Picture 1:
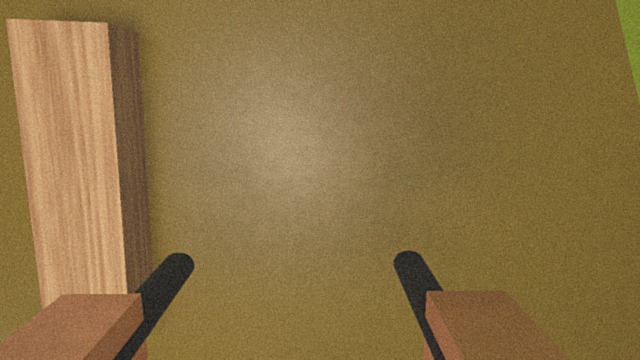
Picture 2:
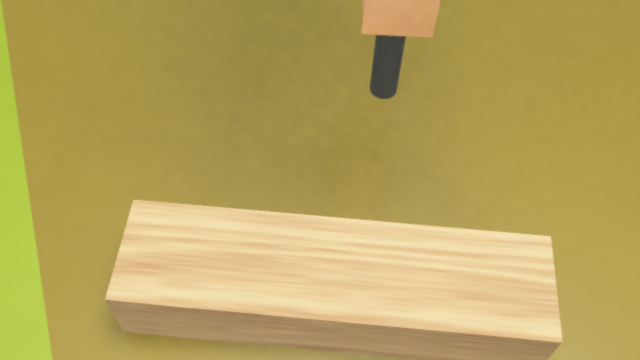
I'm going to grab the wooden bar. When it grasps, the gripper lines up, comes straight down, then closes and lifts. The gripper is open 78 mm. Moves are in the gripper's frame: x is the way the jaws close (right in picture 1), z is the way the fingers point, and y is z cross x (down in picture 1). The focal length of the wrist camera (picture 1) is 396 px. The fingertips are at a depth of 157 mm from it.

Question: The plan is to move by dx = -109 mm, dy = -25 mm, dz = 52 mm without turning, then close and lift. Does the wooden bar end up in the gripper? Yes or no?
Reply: Yes

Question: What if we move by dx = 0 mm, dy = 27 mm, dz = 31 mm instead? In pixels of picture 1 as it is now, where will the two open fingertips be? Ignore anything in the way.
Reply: (219, 286) and (378, 285)

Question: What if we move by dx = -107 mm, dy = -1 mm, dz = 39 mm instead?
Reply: (1, 228) and (159, 227)

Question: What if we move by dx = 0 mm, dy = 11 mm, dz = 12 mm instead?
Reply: (206, 275) and (386, 273)
